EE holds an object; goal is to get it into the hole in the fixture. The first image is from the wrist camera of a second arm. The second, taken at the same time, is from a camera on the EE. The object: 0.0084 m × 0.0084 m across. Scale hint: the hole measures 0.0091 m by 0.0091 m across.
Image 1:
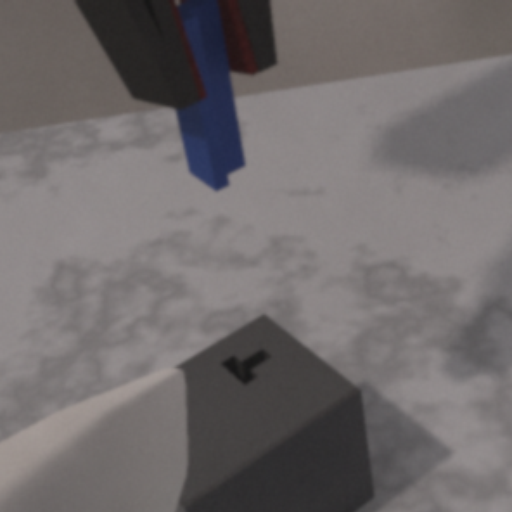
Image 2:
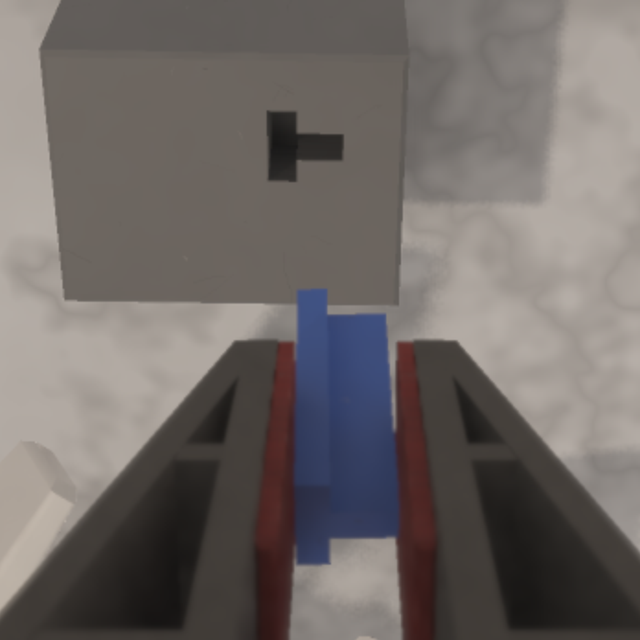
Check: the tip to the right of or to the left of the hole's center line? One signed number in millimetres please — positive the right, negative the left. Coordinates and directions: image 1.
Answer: 3.4
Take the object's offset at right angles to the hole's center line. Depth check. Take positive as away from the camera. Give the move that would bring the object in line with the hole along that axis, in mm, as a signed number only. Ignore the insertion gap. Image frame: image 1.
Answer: -3.1
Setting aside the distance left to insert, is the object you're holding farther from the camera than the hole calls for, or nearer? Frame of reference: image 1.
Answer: Farther
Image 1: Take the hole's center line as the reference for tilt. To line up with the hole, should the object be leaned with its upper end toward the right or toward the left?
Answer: Its upper end should be leaned toward the left.
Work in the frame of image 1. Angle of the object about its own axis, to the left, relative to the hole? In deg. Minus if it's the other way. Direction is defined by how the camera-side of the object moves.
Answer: -1.0
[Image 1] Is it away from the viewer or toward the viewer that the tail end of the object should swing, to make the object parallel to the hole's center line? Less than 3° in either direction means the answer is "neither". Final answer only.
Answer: neither
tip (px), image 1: [222, 172]
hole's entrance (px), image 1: [250, 363]
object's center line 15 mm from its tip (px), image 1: [206, 93]
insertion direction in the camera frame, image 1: [0.09, 0.67, 0.74]
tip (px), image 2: [341, 326]
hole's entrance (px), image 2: [305, 147]
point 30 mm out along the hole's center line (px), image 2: [299, 269]
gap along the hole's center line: 43.4 mm
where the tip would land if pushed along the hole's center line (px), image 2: [342, 137]
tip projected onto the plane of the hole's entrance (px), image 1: [263, 349]
